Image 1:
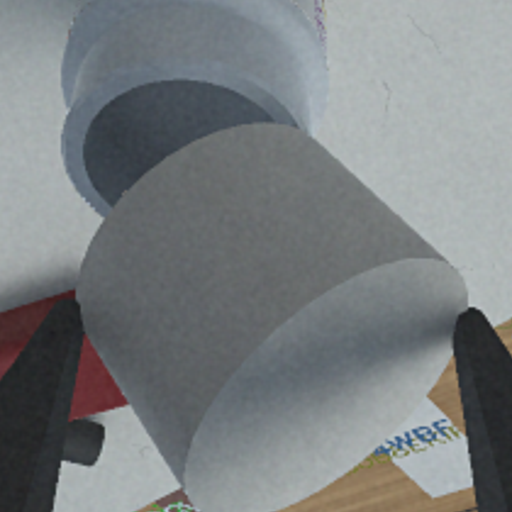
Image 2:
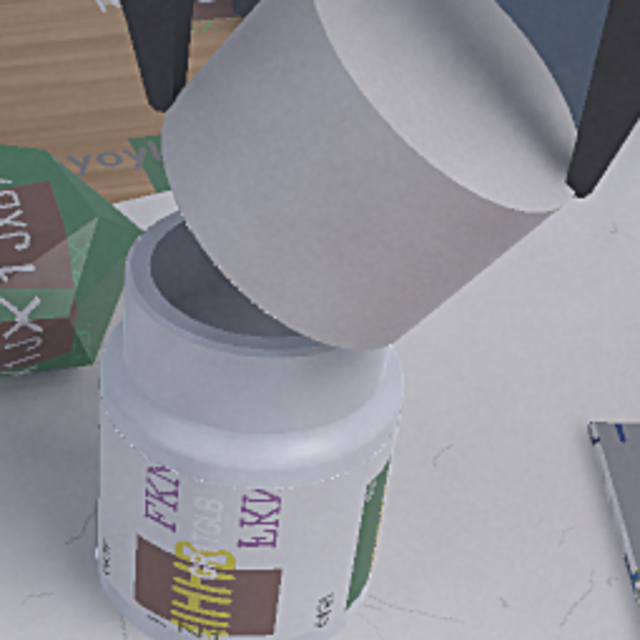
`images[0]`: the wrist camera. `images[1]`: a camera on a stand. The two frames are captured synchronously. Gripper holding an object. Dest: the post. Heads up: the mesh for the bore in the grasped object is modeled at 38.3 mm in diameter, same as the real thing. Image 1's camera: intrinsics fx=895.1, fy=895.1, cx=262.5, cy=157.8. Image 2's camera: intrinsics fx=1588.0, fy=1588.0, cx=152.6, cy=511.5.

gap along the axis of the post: 12.5 mm
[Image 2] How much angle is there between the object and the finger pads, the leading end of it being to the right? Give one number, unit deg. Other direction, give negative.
-34.0
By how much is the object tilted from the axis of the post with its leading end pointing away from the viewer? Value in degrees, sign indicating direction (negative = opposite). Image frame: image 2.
7.5
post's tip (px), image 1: (186, 163)
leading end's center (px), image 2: (295, 212)
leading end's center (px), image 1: (213, 248)
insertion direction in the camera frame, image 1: [0.01, -0.66, 0.75]
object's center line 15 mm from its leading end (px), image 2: (374, 137)
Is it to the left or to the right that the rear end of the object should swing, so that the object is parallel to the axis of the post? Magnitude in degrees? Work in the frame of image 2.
33.3° left
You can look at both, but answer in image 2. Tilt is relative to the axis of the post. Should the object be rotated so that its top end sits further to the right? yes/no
no
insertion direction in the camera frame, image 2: [-0.04, 0.73, 0.69]
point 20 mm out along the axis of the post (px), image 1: (174, 266)
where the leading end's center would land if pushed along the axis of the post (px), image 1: (218, 186)
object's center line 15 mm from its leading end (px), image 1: (274, 320)
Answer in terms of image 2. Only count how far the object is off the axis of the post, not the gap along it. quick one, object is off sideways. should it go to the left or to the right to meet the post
to the left
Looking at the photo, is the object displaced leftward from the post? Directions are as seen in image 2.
No
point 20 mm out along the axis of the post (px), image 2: (275, 135)
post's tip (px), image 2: (262, 268)
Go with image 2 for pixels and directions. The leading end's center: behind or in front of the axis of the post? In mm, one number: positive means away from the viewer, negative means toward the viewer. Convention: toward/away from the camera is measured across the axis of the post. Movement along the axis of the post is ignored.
-5.3
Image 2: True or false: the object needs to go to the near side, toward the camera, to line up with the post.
False
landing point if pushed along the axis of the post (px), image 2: (285, 294)
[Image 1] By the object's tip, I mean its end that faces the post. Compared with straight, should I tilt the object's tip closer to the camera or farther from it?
Closer to the camera.
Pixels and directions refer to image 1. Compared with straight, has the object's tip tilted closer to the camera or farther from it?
Farther from the camera.
